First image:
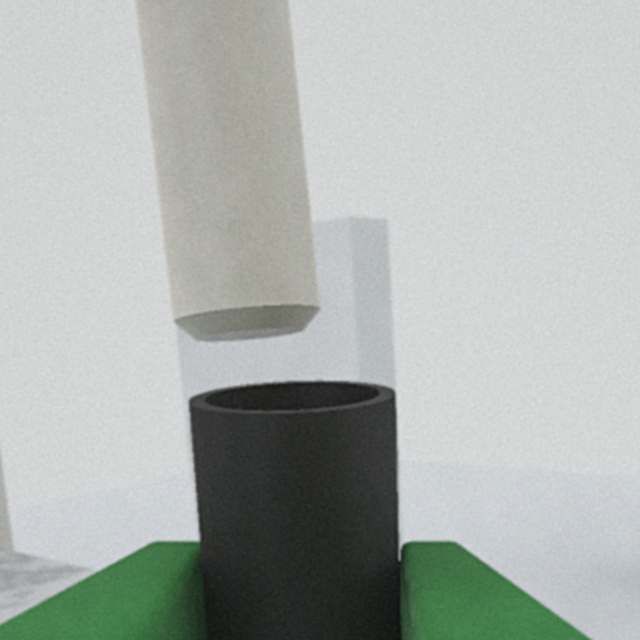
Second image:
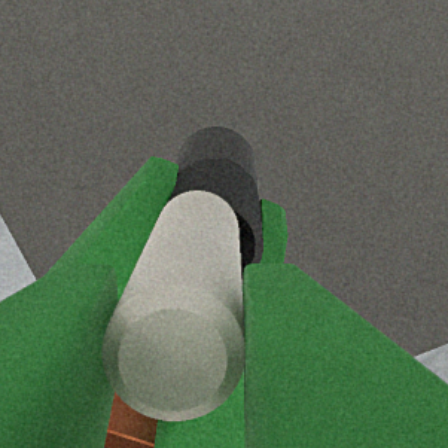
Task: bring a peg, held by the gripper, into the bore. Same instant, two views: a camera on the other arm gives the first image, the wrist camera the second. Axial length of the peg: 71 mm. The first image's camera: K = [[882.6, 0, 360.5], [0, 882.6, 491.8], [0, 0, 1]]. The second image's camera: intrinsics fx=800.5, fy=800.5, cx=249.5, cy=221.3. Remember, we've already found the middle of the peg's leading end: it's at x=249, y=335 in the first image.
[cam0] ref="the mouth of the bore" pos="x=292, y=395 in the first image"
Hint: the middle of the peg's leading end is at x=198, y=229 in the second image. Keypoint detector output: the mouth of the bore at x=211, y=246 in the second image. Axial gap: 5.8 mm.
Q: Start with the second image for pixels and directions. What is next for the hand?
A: Tilt the peg's tail end 10 degrees farther from the camera, pivoting on its leading end. Shift the peg 3 mm right and 6 mm farther from the camera. Then guide it straight in.
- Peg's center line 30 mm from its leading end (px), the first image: x=217, y=38
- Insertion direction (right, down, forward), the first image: [0.03, 0.96, 0.26]
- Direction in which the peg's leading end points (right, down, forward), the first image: [0.10, 0.99, 0.10]
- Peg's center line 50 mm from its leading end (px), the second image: x=183, y=304
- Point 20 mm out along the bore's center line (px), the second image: x=208, y=290
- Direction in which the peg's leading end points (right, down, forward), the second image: [-0.03, -0.19, 0.98]
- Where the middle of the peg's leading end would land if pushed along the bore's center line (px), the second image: x=199, y=218
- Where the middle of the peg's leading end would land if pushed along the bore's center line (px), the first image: x=253, y=389

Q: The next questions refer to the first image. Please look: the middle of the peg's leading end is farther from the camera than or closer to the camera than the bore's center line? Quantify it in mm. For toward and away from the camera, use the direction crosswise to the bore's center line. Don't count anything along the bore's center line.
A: Farther, 5 mm

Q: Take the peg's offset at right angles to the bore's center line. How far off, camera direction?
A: 5 mm too far from the camera.
